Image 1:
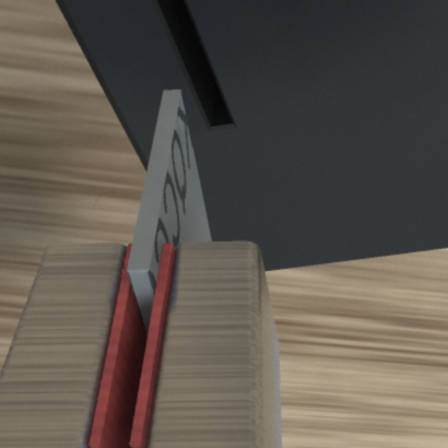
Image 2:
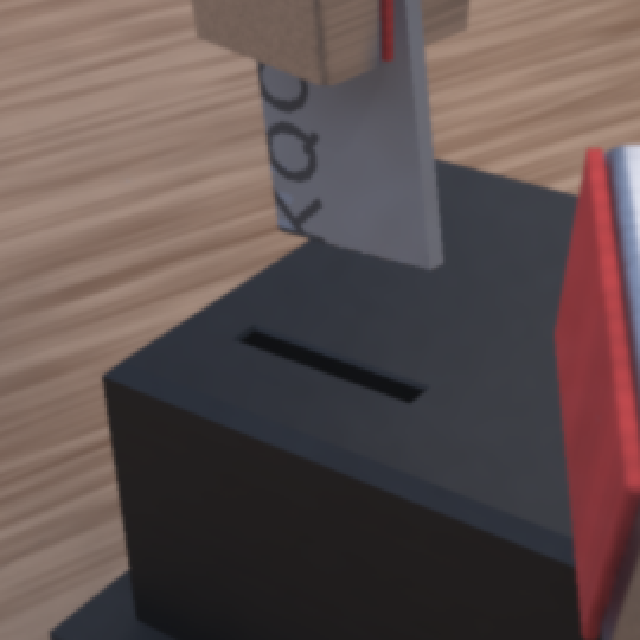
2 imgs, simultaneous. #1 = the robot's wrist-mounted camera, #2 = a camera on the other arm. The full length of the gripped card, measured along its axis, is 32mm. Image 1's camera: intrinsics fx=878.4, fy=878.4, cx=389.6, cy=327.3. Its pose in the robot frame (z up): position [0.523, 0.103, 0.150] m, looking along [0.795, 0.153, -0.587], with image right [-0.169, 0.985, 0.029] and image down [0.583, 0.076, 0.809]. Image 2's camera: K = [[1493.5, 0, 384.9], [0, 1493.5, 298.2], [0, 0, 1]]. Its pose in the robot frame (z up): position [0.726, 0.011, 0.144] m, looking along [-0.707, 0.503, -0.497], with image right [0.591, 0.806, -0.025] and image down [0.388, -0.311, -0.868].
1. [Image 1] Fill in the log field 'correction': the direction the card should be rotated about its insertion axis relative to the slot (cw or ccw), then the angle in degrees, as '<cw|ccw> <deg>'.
ccw 9
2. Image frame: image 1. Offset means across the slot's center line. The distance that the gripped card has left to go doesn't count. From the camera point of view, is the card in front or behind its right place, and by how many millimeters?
Behind, 4.7 mm
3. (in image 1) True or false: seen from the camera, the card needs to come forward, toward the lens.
True
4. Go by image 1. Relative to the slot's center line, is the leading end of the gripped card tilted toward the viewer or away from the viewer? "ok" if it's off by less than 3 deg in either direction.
away
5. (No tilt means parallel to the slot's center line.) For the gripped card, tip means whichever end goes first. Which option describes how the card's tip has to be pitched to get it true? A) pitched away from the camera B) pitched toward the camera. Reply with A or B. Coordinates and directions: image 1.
B
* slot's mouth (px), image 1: (192, 56)
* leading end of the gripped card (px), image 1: (190, 172)
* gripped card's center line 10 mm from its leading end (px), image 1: (182, 221)
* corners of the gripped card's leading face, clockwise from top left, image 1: (163, 89), (181, 88), (212, 243), (197, 244)
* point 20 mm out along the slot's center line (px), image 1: (175, 159)
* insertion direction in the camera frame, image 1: [-0.03, -0.81, 0.59]
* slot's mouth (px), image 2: (328, 362)
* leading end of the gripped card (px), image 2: (357, 247)
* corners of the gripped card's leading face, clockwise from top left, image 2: (278, 231), (292, 226), (443, 265), (430, 271)
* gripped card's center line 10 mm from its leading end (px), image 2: (347, 161)
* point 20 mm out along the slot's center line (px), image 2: (321, 210)
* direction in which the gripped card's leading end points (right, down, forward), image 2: [0.10, 0.92, 0.38]
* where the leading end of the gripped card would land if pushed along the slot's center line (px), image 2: (362, 376)
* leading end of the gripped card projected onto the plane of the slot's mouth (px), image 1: (202, 86)
